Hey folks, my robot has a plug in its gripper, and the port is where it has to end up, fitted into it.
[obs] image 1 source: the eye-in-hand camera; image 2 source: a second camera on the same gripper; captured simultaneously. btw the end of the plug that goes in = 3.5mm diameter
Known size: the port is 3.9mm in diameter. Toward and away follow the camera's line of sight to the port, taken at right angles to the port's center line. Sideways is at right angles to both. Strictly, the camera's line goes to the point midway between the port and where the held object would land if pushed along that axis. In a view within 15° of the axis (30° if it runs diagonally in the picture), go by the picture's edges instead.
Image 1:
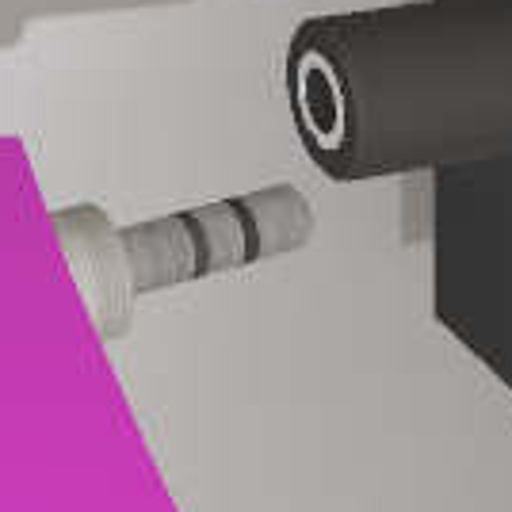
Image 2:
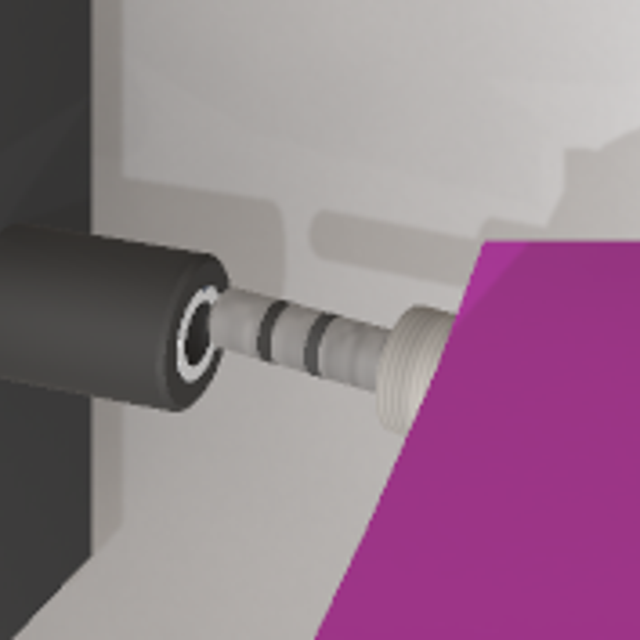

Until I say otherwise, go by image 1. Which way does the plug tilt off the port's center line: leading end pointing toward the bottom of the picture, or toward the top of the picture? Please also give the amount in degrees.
up, 4°
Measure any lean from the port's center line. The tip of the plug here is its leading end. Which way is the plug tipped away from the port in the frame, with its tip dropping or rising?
rising
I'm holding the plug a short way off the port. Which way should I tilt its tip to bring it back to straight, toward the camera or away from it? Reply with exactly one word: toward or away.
toward
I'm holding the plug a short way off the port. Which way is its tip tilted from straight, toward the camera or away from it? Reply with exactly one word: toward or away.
away
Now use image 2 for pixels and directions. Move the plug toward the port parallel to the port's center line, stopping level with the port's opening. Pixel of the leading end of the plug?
[161, 304]
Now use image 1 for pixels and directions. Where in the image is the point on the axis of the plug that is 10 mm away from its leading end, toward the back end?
[159, 253]
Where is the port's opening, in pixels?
[320, 100]
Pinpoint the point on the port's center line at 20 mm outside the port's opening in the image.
[23, 147]
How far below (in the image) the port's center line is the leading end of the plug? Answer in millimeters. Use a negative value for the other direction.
6
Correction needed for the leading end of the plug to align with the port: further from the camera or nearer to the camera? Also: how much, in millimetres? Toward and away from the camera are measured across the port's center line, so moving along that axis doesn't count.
further, 2 mm
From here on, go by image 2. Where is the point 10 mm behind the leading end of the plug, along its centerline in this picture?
[351, 352]
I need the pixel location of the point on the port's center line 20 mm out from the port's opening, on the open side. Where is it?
[480, 384]
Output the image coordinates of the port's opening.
[199, 333]
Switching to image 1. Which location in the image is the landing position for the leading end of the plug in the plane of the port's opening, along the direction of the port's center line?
[360, 202]
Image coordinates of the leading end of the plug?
[298, 213]
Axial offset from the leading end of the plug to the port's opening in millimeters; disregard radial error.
4 mm
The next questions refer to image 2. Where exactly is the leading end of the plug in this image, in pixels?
[219, 315]
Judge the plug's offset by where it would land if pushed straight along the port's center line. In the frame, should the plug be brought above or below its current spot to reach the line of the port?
Below
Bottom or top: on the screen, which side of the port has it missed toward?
top
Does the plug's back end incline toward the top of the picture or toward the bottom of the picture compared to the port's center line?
down
